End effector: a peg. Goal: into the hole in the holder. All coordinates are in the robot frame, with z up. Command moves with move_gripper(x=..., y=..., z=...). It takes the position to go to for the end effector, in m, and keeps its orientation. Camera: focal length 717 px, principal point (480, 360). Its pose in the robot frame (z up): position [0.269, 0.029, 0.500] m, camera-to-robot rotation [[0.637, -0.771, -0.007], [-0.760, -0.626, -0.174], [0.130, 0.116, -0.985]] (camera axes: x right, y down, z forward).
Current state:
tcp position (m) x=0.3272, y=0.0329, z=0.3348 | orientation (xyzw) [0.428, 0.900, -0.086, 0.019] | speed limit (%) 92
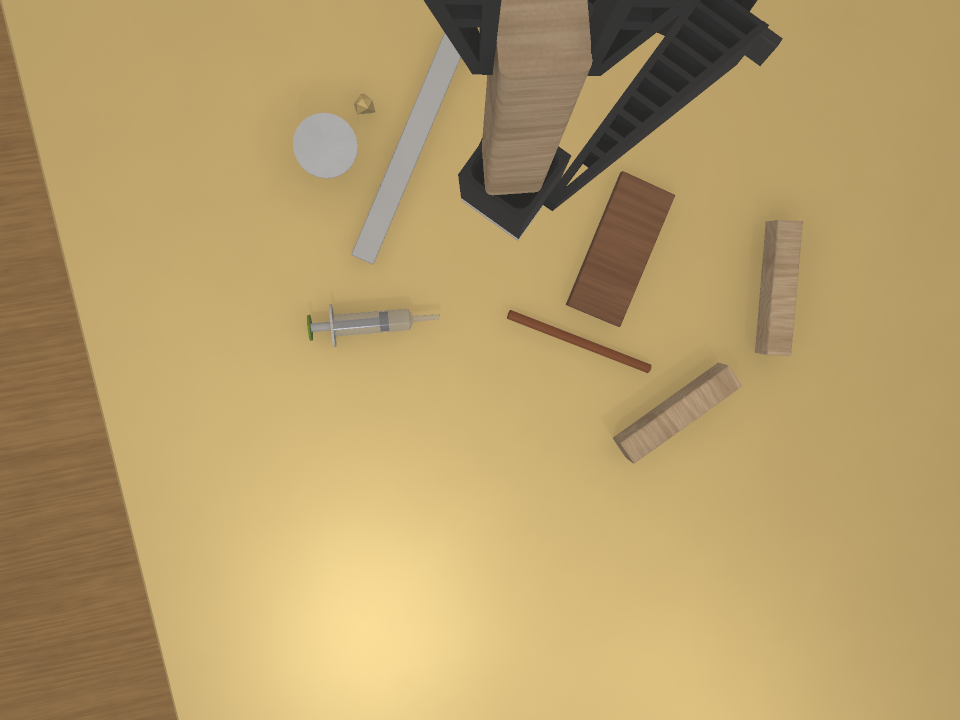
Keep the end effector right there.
move_gripper(x=0.3272, y=0.0329, z=0.3348)
